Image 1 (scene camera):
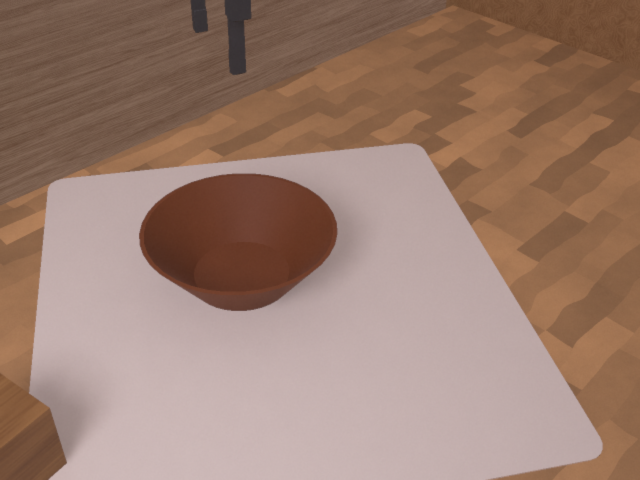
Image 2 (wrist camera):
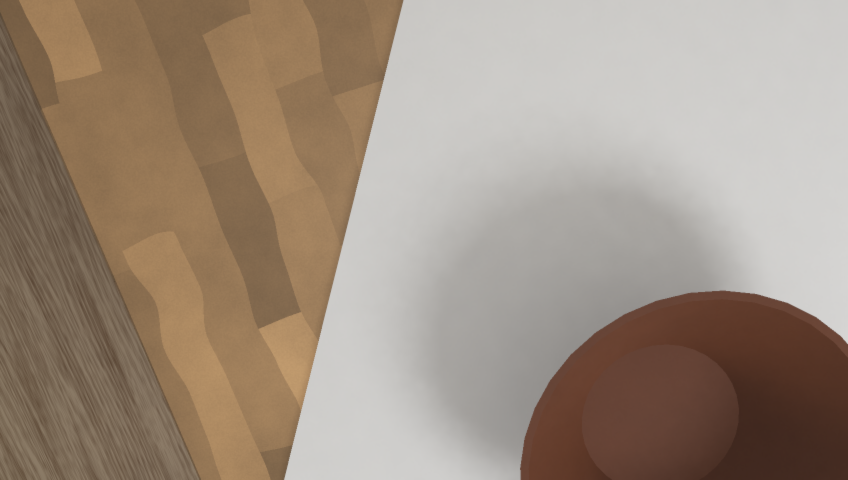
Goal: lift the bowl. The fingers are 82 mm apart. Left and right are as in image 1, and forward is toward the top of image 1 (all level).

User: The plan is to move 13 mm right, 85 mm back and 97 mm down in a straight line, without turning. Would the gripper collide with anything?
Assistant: No
